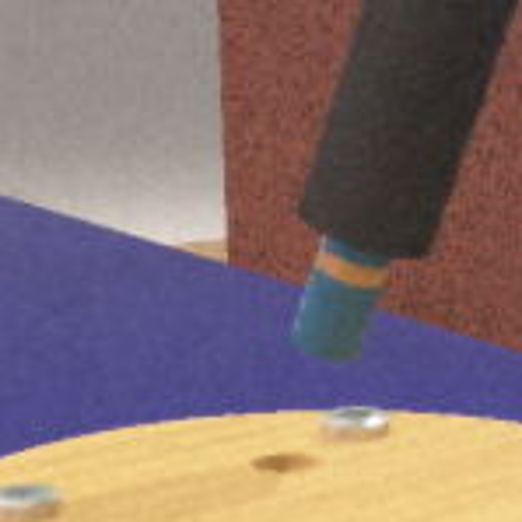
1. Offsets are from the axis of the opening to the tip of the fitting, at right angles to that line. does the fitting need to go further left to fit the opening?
yes
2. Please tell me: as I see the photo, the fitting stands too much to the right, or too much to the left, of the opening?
Too much to the right
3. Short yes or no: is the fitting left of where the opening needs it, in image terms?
No
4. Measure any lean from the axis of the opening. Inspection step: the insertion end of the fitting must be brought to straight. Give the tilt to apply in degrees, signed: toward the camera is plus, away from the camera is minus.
9°
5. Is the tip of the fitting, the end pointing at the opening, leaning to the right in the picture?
No
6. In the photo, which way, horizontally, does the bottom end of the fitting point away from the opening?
Left
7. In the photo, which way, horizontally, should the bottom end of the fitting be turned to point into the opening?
Right
